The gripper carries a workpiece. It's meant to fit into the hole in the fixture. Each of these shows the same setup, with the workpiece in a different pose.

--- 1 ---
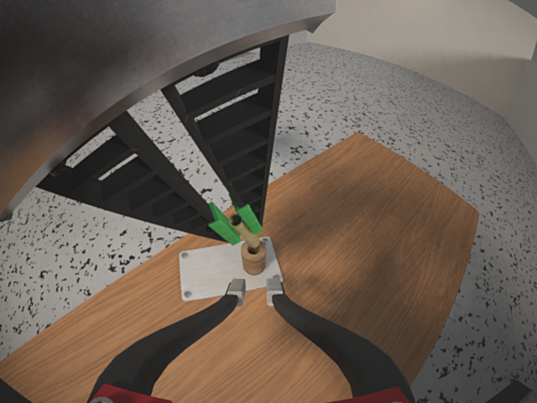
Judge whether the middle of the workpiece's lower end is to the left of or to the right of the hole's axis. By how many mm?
0.6 mm right
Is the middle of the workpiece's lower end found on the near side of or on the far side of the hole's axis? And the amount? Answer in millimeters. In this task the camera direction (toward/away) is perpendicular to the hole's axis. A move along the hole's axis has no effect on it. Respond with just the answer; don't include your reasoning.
1.8 mm to the near side
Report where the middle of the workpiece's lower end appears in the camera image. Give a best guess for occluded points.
(254, 242)
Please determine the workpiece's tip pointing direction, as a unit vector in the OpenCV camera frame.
[0.16, 0.38, 0.91]

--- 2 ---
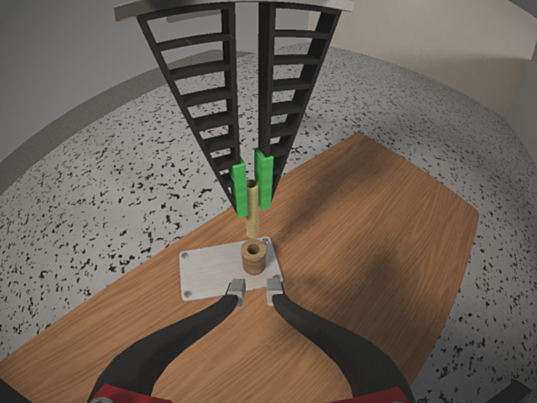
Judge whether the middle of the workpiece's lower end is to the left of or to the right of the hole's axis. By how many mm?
0.0 mm
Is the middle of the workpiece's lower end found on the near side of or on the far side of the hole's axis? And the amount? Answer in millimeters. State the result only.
0.0 mm
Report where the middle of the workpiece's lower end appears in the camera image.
(252, 233)
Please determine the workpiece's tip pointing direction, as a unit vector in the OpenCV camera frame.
[-0.02, 0.66, 0.75]

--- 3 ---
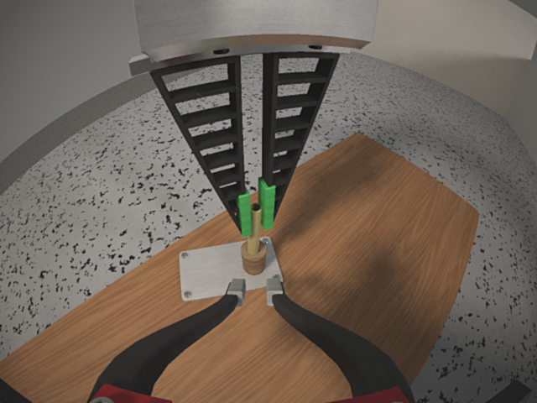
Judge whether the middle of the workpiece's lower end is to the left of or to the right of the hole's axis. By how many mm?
0.3 mm left
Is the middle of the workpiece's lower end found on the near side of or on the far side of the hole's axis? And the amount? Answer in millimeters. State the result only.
1.4 mm to the near side
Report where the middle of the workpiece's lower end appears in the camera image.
(253, 250)
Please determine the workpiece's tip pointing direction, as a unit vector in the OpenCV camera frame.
[-0.07, 0.70, 0.71]

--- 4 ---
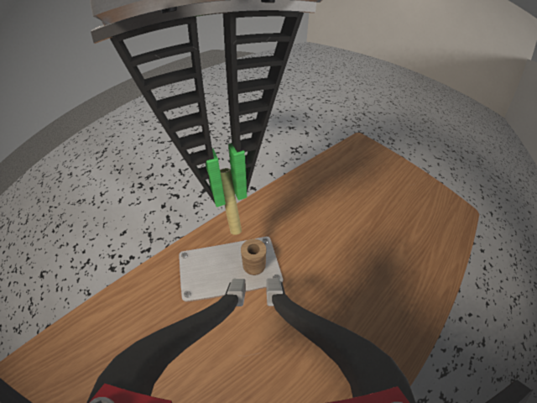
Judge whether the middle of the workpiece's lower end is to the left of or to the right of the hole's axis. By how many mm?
11.9 mm left
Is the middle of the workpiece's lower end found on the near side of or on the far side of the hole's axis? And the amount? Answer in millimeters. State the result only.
5.3 mm to the far side
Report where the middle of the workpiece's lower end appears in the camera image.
(236, 231)
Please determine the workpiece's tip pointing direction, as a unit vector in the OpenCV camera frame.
[0.09, 0.85, 0.52]

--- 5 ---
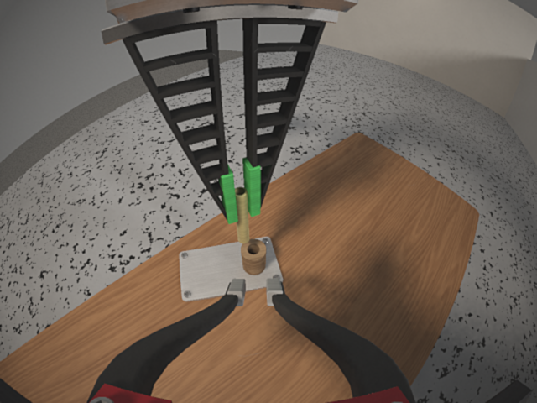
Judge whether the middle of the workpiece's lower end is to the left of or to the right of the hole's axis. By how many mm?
6.9 mm left
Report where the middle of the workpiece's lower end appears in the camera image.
(243, 238)
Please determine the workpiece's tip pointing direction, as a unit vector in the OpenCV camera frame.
[-0.03, 0.68, 0.73]

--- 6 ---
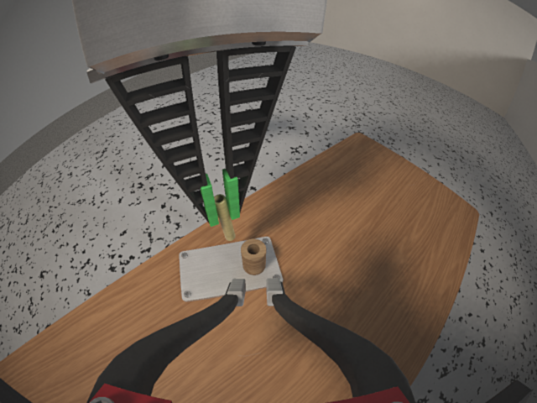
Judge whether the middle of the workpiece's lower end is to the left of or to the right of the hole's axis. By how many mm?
17.3 mm left
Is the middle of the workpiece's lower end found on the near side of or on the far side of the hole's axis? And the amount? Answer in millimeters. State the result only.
13.4 mm to the far side
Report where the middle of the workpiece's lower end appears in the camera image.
(230, 236)
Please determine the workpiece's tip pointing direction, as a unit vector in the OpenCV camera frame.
[0.03, 0.60, 0.80]

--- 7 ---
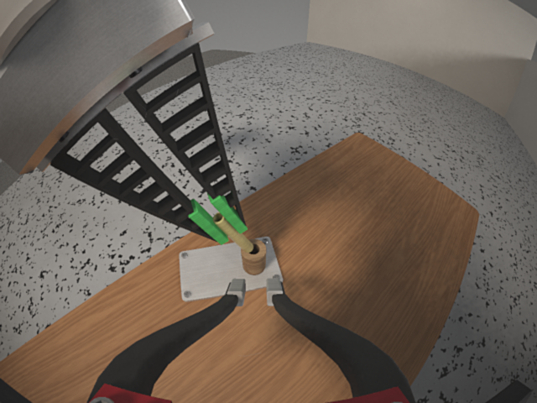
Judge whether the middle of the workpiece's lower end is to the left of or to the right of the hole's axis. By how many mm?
4.0 mm left
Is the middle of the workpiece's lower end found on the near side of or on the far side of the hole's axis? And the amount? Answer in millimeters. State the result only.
0.4 mm to the far side
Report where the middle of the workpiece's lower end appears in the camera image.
(248, 247)
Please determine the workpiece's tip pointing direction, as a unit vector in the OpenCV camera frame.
[0.33, 0.52, 0.79]

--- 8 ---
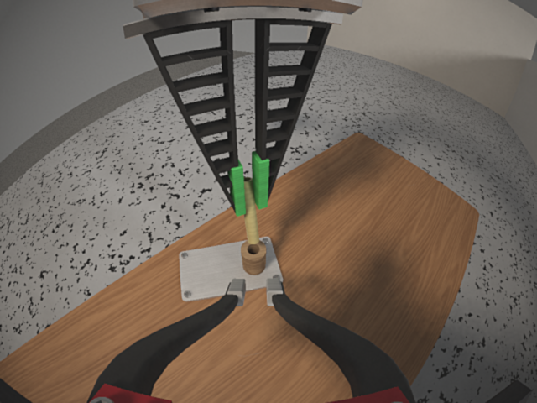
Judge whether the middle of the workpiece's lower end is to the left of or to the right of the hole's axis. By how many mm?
0.4 mm right
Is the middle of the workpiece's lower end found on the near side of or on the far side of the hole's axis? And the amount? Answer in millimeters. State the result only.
2.5 mm to the near side
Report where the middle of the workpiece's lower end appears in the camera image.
(253, 240)
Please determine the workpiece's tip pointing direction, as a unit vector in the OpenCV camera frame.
[0.08, 0.87, 0.48]
